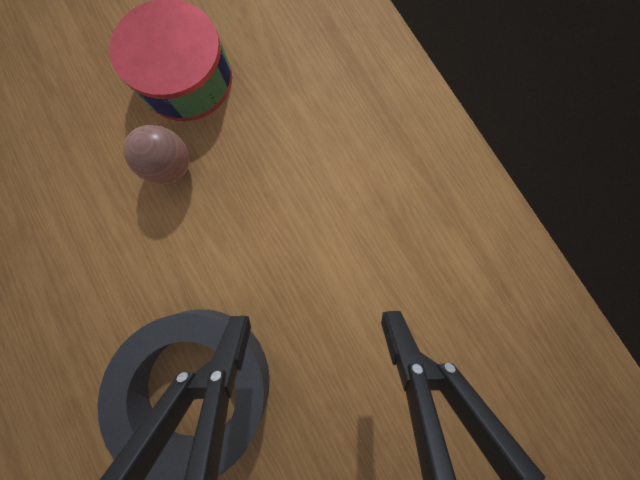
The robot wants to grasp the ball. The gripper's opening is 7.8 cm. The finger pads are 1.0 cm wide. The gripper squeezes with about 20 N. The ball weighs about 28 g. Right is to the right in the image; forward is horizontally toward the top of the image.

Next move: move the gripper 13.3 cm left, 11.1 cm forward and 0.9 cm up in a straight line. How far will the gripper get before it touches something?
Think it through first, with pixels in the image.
Path of the gripper's tip: (316, 319) to (96, 132)
Height above the table: 6.2 cm to 7.1 cm
Nothing is in the way.
Answer: All the way
